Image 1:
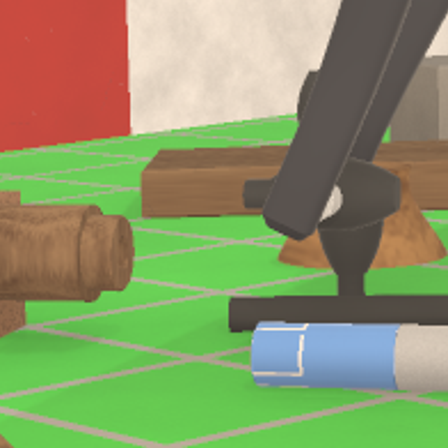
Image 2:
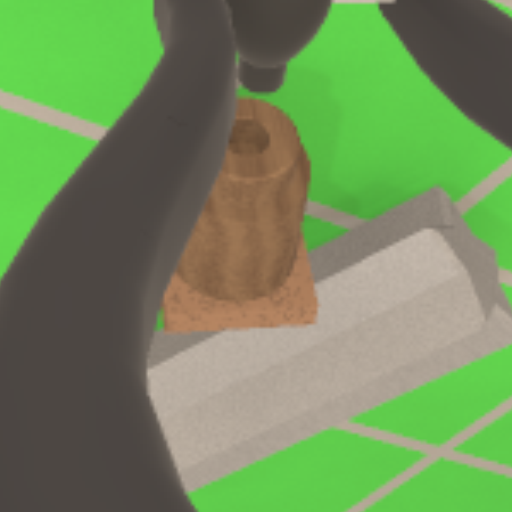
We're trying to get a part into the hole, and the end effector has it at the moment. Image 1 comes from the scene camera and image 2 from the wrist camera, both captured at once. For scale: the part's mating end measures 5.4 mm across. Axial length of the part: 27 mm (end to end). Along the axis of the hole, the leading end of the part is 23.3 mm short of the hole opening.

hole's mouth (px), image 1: (122, 253)
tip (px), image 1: (246, 194)
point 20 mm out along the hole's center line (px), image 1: (227, 254)
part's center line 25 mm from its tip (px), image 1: (383, 194)
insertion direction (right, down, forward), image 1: [-0.91, -0.04, 0.41]
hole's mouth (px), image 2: (245, 136)
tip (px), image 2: (261, 77)
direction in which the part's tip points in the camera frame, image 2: [-0.01, 0.73, 0.68]
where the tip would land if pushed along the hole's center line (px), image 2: (243, 203)
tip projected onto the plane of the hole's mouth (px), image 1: (124, 194)
